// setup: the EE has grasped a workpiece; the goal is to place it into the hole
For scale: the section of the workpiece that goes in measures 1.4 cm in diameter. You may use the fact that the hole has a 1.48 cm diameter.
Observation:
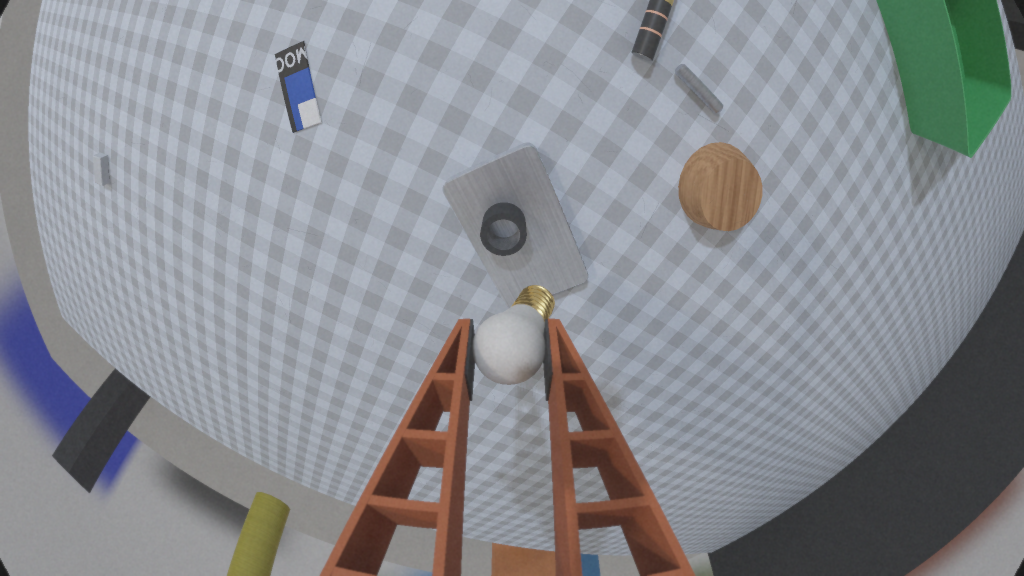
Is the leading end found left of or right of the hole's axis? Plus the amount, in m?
right, 0.0130 m
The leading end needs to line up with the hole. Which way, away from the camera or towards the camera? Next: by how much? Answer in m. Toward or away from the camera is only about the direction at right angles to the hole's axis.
towards, 0.0113 m
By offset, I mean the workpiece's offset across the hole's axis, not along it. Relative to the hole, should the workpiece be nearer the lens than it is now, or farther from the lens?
Nearer
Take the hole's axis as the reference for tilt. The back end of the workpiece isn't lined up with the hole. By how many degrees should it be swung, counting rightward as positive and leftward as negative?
+21°
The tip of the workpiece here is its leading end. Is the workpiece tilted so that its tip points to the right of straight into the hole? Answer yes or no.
yes
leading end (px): (537, 300)
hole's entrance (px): (503, 235)
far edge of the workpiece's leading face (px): (537, 314)
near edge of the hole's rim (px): (502, 219)
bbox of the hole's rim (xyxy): [486, 219, 520, 250]
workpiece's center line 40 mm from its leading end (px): (494, 372)
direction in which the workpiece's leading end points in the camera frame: [0.37, -0.49, 0.79]
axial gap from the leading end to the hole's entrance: 0.0356 m
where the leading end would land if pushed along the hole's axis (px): (533, 256)
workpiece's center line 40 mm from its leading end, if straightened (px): (545, 378)
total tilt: 21°
